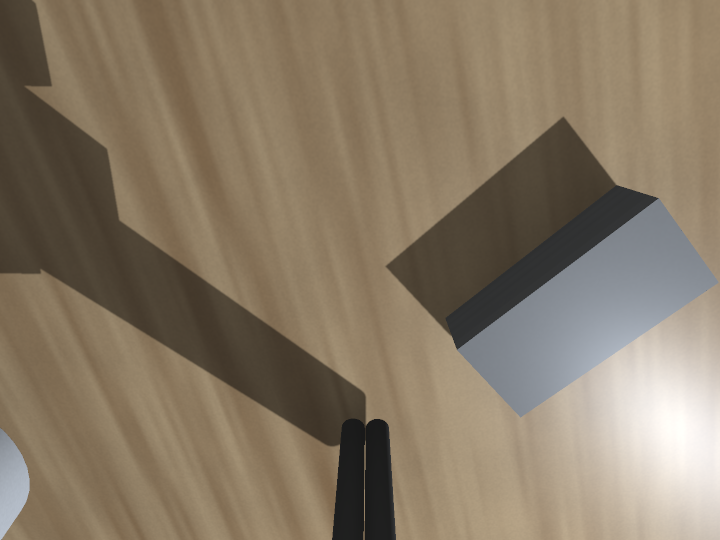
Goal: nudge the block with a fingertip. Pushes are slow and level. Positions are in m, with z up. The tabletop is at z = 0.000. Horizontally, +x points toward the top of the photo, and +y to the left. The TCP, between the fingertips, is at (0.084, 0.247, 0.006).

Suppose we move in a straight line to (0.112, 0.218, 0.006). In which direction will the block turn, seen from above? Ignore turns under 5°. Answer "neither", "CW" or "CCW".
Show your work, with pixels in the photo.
The push goes from (365, 446) to (490, 354).
In the photo, it goes mostly right.
The center of mass is at (568, 302). Projected to the push's height, it's at (563, 297).
The push's line passes through the center of mass.
Pushing right, through the center of mass, slides it with almost no turn.
Answer: neither
